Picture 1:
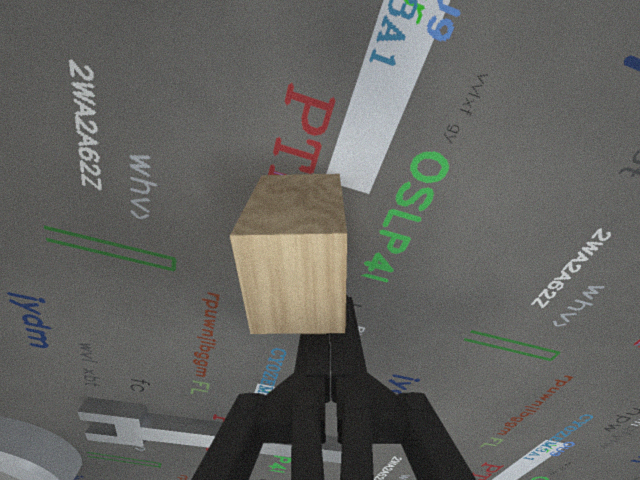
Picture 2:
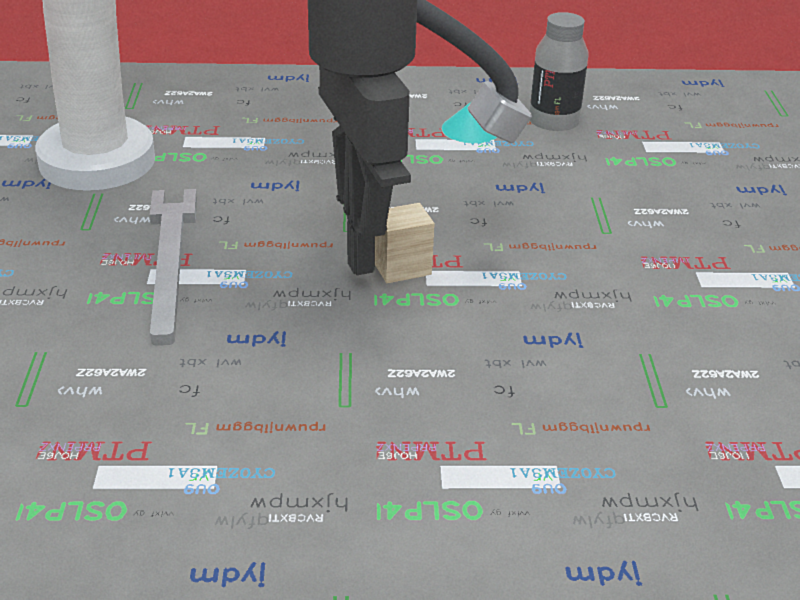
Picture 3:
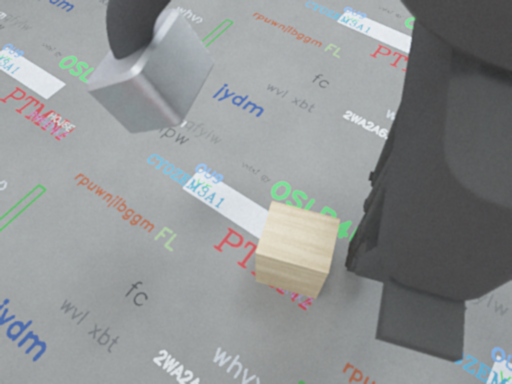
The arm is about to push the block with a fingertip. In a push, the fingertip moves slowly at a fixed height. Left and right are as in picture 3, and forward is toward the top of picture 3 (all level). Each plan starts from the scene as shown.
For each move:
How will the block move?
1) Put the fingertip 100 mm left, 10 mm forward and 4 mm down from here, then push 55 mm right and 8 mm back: It slides along with almost no turn.
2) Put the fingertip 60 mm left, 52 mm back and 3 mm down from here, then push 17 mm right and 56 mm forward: It slides, and turns clockwise by about 30° (seen from above).
